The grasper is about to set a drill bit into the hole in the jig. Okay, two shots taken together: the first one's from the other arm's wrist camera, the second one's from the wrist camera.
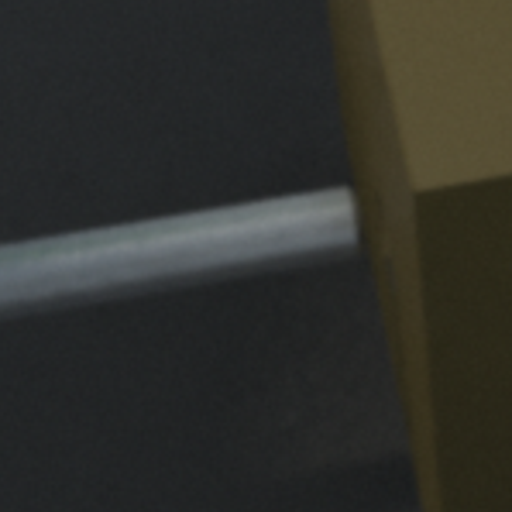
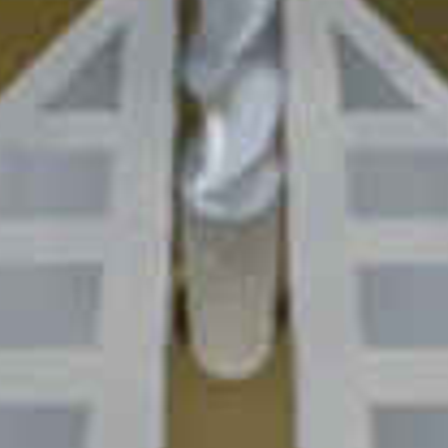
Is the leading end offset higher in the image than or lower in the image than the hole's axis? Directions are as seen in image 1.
Higher

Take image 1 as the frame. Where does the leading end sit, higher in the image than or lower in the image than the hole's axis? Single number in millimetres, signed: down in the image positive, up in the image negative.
-2.7

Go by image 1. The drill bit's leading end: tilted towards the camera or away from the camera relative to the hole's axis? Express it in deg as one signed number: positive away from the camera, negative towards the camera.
+1

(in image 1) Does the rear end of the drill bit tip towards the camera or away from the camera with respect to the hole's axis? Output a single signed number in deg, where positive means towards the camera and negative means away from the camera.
+1

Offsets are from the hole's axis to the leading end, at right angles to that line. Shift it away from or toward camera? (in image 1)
Away

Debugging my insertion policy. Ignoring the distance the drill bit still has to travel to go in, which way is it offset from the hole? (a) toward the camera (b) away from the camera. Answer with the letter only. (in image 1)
a

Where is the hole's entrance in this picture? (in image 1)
(385,243)

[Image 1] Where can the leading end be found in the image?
(358,221)

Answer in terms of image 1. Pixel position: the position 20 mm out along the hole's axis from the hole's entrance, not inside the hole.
(186,281)

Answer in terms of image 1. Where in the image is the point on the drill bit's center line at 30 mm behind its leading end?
(51,274)

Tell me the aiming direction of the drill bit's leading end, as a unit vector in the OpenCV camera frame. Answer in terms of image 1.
[0.96, -0.14, 0.23]

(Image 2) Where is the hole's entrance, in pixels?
(227,298)

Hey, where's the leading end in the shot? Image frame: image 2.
(231,336)

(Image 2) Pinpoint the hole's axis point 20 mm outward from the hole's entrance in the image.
(227,209)

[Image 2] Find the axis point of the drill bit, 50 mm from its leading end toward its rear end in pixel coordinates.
(229,87)

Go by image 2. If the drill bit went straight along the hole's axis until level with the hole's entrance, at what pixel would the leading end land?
(231,346)

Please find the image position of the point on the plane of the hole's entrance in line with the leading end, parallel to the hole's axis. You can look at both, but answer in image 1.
(382,216)

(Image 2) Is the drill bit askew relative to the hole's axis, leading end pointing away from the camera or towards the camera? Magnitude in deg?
Away, 2 degrees

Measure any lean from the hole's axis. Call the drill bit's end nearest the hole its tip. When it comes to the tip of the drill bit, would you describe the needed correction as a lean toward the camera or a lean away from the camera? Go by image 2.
Toward
